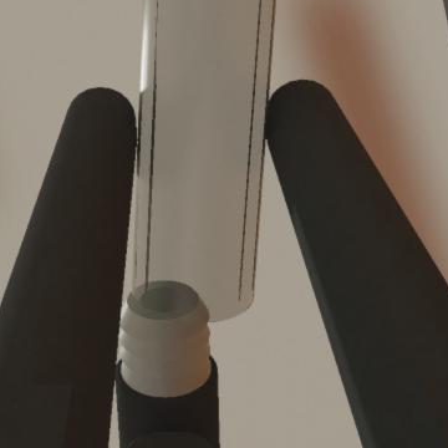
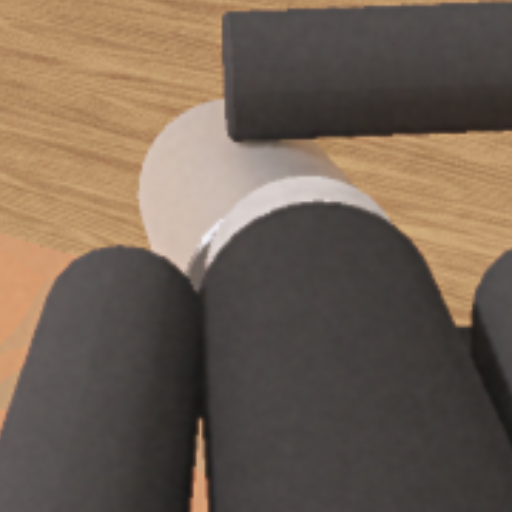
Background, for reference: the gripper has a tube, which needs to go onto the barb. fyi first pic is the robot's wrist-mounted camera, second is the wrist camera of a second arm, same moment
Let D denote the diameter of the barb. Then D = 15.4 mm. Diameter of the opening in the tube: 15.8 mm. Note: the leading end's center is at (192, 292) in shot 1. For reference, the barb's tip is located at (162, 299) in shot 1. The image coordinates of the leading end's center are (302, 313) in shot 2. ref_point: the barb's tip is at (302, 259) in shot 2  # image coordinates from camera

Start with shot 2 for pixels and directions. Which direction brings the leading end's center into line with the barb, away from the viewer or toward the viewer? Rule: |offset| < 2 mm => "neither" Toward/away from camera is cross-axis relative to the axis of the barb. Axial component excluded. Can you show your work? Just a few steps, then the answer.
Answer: Shot 2: leading end at (302, 313), barb at (302, 259)
Shot 1: leading end at (192, 292), barb at (162, 299)
Let g be the gap along the axis, d the offset away from shot 2's camera, and s the offset to the right in shot 2
s ≈ -1.0 mm
In shot 2 it looks -4.2 mm out along the axis: 0.32 g - 0.95 d - 0.01 s = -4.2
In shot 1 it looks 0.9 mm out along the axis: 0.85 g - 0.13 d - 0.51 s = 0.9
Solving: g = 1.2 mm, d = 4.8 mm
=> toward
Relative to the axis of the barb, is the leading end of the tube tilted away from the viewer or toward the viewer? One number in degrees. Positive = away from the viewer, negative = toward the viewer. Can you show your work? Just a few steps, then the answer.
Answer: Leading end at (302, 313)
50 mm back along its center line: (234, 196)
If it were straight, that would be at (264, 155)
The difference has a component of 31.6 px away from the viewer
At about 9.09 px/mm, that's 31.6 / 9.09 = 3.5 mm
Its tail end leans asin(3.5 / 50) = 4° that way, so its leading end points toward the viewer
=> -4
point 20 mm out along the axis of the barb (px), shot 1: (157, 189)
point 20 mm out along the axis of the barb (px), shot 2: (284, 190)
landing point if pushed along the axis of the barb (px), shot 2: (303, 319)
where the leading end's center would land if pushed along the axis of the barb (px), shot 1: (192, 298)
